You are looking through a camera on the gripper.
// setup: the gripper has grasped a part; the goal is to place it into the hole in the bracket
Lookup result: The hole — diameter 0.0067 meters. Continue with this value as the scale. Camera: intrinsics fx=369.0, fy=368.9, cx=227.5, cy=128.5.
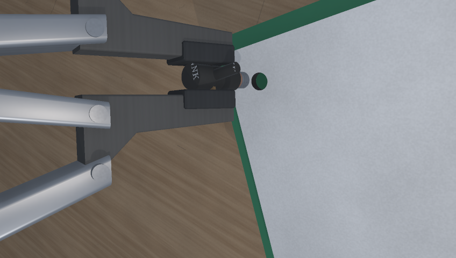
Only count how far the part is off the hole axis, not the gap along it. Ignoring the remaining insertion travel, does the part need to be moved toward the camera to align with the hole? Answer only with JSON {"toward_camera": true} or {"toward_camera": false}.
{"toward_camera": true}

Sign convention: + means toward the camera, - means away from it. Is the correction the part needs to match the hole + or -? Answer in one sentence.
The correction is +.

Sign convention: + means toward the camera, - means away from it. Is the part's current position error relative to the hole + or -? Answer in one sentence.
The error is -.

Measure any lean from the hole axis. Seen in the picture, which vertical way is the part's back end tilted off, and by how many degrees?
Up, 7°

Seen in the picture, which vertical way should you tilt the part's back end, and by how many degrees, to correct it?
Down, 7°

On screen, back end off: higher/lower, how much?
Higher, 7°

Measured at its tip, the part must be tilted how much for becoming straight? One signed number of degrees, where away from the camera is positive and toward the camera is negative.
+8°

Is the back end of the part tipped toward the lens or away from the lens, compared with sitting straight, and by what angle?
Away from the lens, 8°

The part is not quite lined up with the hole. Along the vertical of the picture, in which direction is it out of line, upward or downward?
Upward

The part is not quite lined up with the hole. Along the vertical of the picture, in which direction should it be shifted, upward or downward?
Downward
